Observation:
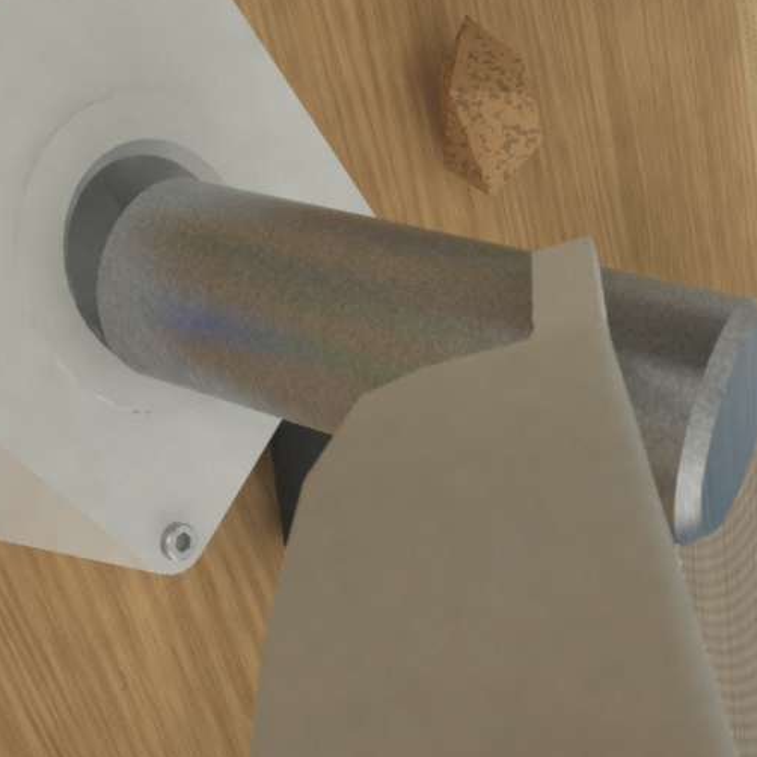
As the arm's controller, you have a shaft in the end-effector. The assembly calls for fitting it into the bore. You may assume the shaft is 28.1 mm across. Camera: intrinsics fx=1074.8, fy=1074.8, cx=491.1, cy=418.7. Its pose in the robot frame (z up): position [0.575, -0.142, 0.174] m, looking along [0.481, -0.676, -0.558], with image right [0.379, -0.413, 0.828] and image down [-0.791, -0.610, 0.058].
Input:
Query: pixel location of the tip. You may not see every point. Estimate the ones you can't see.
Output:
(164, 276)

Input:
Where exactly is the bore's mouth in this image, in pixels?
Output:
(165, 256)

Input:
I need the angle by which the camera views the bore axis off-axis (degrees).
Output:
39.2°

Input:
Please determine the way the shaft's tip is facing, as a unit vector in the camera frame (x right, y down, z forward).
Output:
[-0.88, -0.25, 0.41]

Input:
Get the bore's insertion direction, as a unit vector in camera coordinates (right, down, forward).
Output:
[-0.83, -0.06, 0.56]

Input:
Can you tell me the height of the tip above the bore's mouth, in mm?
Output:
3.2 mm

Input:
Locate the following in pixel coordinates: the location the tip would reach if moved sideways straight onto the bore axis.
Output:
(179, 256)

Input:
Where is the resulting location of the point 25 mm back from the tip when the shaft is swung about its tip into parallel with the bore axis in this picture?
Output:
(293, 273)

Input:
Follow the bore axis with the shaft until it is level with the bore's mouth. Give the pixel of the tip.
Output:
(149, 276)

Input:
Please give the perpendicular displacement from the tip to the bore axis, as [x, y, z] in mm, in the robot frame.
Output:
[4.1, -0.1, 0.0]

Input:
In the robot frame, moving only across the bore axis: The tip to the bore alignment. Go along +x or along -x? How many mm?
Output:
+x, 4.1 mm

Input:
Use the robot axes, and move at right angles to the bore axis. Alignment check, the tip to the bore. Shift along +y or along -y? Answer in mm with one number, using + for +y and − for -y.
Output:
-0.1

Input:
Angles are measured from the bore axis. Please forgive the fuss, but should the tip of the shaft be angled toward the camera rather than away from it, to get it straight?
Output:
No

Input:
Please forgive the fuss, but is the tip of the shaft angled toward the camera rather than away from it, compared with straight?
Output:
Yes

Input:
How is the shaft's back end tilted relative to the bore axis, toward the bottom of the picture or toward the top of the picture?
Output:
down

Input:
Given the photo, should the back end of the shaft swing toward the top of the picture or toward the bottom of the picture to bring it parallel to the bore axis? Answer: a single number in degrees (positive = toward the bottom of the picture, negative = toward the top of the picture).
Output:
-12.6

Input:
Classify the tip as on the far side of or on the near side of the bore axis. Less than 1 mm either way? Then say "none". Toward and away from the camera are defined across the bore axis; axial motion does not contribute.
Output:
near side

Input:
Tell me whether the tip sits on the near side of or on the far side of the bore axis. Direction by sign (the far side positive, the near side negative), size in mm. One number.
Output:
-3.0

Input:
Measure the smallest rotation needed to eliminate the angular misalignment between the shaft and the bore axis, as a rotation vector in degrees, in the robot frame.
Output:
[-14, 4, 0]
